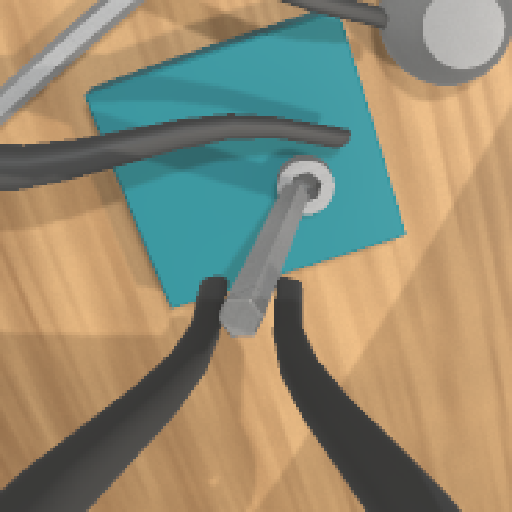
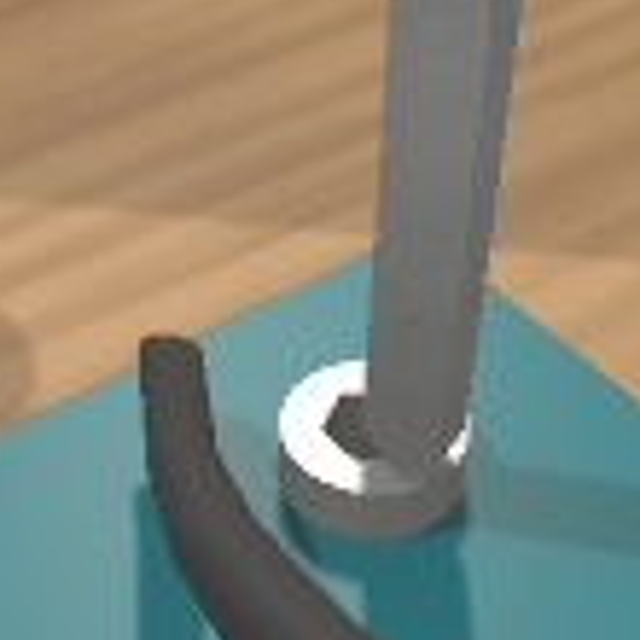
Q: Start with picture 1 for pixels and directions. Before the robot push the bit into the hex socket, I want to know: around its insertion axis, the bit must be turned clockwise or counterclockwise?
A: Counterclockwise

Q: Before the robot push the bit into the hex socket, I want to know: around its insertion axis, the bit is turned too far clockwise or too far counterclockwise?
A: Too far clockwise

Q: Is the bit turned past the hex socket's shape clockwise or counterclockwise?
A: clockwise

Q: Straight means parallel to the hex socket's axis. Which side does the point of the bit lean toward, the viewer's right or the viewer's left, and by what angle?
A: The viewer's right, 8°

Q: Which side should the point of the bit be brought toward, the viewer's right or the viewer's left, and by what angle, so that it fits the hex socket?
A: The viewer's left, 8°

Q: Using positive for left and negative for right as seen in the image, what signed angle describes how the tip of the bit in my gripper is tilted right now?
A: -8°

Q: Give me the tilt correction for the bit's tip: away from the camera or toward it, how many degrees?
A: Toward the camera, 6°

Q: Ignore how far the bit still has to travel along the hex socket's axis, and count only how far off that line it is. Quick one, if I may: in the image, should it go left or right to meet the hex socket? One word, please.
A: right

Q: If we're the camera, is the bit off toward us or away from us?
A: away from us

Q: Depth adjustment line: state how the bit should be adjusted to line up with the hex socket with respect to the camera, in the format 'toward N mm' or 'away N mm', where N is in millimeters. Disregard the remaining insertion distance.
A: toward 1.0 mm

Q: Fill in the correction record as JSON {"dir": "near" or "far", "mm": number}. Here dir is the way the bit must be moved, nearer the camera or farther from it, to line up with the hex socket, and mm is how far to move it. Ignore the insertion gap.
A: {"dir": "near", "mm": 1.0}
